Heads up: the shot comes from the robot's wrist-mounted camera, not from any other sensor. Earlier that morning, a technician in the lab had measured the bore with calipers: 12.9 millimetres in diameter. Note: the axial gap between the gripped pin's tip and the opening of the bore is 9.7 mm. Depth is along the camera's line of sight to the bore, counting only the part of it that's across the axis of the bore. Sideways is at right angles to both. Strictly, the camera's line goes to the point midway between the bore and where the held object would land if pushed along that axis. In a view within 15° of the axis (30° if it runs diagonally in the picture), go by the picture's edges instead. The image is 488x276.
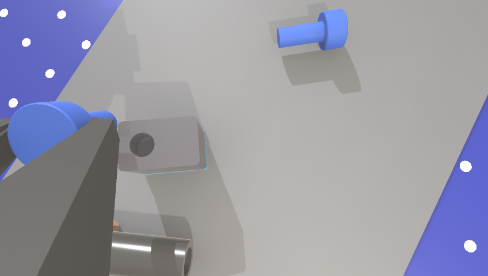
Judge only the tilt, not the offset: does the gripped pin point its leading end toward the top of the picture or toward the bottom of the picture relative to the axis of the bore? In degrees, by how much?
Up, 19.2°
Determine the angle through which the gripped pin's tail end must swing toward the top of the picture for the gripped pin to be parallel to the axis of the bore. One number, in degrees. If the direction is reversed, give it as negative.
19.2
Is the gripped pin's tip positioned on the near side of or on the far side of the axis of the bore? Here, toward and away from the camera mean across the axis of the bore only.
Far side
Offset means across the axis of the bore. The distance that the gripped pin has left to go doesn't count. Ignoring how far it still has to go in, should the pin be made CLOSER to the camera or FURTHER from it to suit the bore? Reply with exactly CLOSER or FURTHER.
CLOSER
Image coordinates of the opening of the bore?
(142, 144)
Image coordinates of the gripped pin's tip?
(104, 123)
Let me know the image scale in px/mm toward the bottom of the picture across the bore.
1.9
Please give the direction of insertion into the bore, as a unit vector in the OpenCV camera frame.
[-0.02, 0.17, 0.99]
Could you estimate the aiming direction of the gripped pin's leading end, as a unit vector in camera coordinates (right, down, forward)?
[0.00, -0.19, 0.98]
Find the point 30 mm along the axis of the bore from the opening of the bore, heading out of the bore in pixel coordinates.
(117, 133)
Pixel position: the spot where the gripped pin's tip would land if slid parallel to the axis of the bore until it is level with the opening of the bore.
(113, 127)
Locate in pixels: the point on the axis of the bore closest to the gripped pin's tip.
(135, 141)
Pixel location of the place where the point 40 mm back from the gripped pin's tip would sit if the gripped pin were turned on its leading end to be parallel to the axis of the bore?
(48, 96)
